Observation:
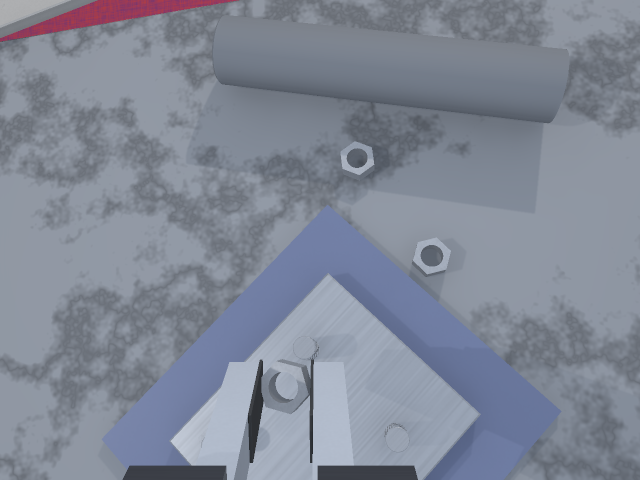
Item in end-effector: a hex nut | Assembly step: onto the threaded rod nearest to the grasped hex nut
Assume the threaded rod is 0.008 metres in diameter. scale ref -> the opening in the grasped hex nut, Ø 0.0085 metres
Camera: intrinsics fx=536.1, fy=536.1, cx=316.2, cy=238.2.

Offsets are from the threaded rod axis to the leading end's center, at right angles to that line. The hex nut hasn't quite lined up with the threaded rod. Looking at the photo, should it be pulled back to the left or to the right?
It should be pulled back to the right.

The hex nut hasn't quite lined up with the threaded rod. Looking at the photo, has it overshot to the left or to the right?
It has overshot to the left.

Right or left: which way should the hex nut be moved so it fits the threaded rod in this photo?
right

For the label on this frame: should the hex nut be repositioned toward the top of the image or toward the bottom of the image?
Top

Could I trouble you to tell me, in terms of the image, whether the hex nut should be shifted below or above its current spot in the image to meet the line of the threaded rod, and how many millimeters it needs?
Above, 11 mm

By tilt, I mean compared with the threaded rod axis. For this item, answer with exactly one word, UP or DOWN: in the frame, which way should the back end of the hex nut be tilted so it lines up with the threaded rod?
UP

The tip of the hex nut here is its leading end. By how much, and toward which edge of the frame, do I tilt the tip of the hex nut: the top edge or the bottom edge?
6.0° toward the bottom edge

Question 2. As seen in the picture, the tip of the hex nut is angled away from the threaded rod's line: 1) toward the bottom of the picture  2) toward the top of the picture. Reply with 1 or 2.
2

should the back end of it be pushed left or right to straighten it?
right

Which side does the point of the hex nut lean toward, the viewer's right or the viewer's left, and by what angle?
The viewer's right, 6.5°
